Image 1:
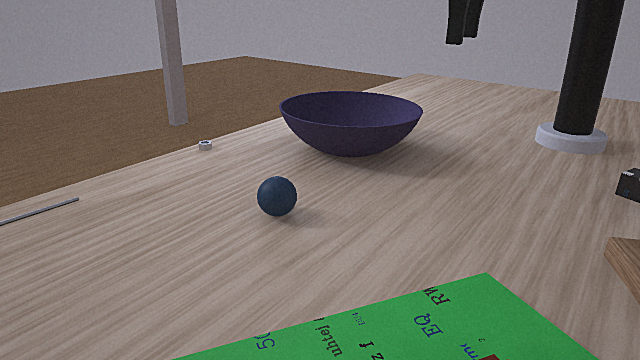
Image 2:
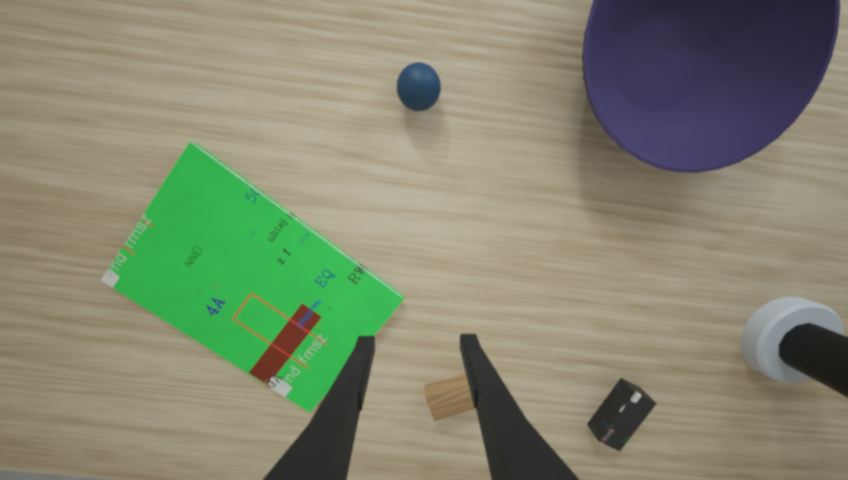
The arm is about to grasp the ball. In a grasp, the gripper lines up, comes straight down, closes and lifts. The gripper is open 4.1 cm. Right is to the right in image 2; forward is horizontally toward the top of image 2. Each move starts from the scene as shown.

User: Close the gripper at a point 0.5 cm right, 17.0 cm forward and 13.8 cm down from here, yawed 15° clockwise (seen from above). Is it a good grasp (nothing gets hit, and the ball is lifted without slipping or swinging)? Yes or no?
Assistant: No

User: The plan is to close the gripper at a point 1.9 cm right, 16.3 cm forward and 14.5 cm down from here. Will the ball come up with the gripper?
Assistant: No
